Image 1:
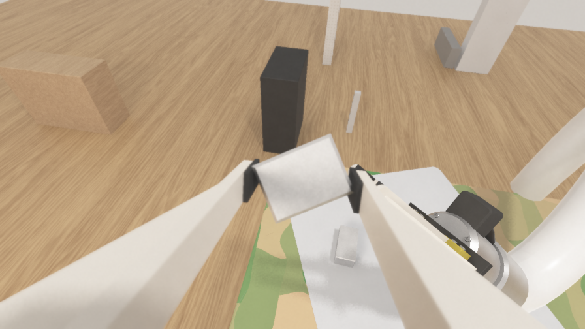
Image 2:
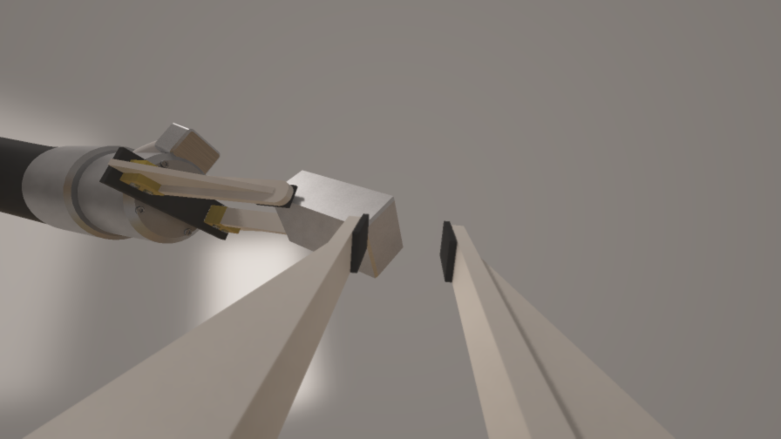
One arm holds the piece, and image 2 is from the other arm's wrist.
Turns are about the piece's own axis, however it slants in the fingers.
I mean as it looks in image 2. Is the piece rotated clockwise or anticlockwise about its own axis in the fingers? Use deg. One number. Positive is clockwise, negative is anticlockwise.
+28

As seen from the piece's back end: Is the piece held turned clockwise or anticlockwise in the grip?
anticlockwise
